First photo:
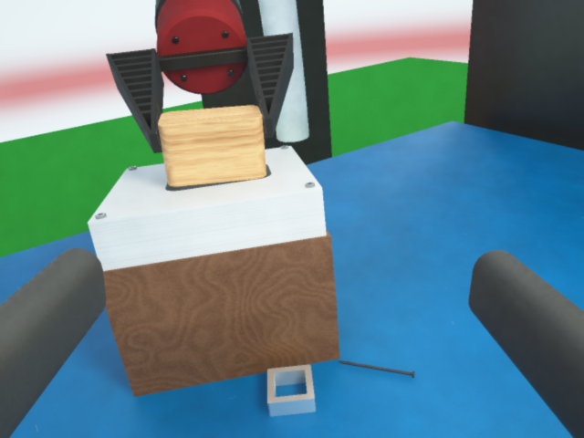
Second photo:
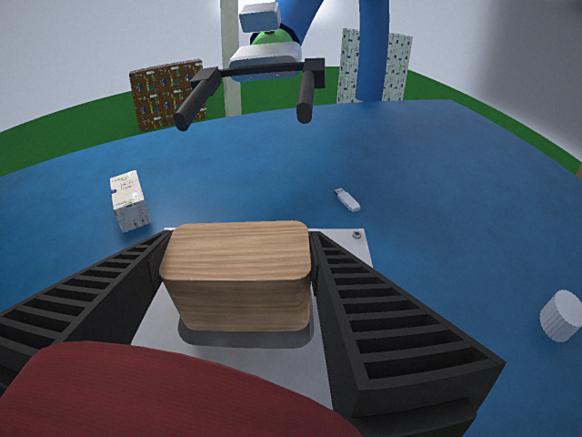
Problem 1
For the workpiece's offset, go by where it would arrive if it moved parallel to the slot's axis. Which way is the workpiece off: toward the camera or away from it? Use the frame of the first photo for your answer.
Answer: Toward the camera, 3.0 mm.

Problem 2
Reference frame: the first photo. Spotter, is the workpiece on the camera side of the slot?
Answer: Yes

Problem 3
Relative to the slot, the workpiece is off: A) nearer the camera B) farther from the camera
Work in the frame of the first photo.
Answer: A

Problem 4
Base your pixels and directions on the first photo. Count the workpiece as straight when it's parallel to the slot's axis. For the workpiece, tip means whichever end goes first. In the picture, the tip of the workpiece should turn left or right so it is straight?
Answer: right

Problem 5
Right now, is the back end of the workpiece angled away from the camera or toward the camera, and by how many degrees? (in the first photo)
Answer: Toward the camera, 6 degrees
